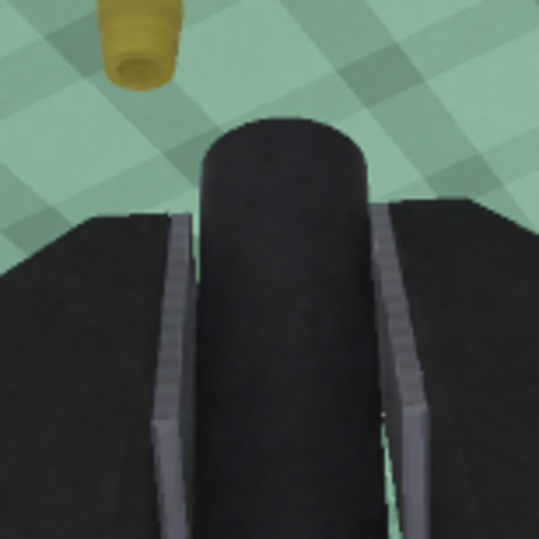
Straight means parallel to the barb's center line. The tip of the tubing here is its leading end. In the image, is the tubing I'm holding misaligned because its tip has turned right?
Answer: Yes

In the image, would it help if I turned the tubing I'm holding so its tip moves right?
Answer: No

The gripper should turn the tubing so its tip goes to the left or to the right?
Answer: So the tip goes to the left.

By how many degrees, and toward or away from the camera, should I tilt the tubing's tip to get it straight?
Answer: 8.3 degrees, toward the camera.

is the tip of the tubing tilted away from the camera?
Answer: yes

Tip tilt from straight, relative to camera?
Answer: 8.3° away from the camera.

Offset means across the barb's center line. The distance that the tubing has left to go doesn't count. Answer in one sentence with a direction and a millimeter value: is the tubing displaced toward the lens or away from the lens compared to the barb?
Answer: It is displaced 5.2 mm away from the lens.

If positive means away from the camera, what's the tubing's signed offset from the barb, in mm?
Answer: +5.2 mm

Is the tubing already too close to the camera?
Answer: No

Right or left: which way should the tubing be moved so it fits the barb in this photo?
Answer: left

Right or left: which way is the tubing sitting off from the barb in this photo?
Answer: right
